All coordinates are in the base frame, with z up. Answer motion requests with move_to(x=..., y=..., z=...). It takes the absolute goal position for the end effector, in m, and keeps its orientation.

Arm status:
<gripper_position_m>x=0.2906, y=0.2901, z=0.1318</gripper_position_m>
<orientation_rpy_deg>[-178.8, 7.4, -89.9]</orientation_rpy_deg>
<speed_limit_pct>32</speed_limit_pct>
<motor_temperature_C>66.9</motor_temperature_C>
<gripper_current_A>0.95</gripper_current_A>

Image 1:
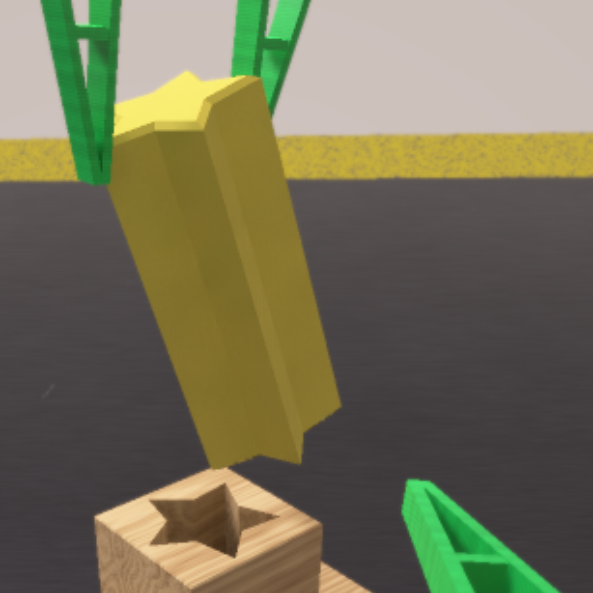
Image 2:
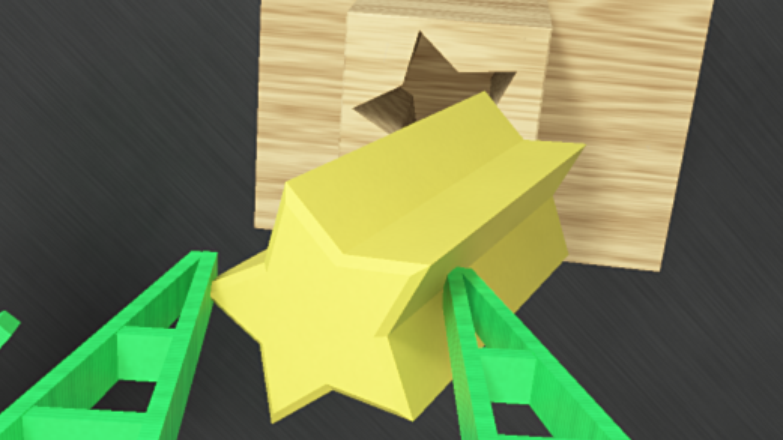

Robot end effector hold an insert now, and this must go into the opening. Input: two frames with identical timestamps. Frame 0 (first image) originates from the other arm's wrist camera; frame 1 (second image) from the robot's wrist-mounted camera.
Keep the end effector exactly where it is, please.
move_to(x=0.2906, y=0.2901, z=0.1318)
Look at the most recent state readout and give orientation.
[-178.8, 7.4, -89.9]
